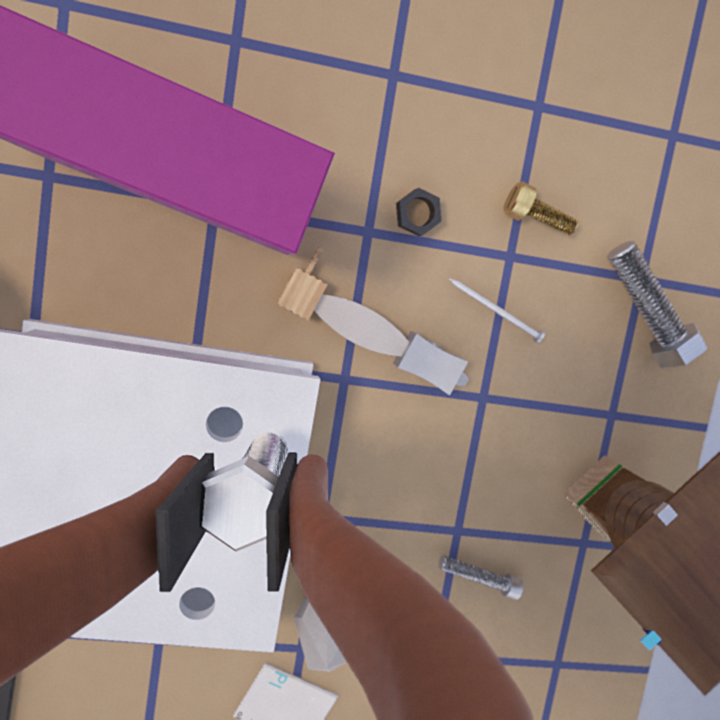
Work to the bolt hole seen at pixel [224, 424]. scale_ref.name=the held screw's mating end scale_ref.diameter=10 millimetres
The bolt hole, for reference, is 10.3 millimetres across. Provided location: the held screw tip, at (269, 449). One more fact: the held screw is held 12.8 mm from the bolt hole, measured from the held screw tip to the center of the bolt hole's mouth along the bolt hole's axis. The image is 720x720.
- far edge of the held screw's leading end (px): (267, 467)
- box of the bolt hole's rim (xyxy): [205, 406, 243, 442]
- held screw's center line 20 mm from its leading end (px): (257, 473)
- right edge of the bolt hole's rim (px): (243, 425)
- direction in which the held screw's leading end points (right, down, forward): [-0.01, -0.13, 0.99]
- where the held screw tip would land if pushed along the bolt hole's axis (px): (268, 436)

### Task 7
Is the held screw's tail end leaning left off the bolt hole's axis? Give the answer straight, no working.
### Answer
yes

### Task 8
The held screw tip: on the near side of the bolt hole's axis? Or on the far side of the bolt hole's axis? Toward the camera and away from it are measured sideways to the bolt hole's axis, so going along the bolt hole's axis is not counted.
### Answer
far side

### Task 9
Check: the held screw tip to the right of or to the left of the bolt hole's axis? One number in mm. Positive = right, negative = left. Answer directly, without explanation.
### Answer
12

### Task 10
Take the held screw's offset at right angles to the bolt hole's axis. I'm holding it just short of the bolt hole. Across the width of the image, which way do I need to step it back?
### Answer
To the left.
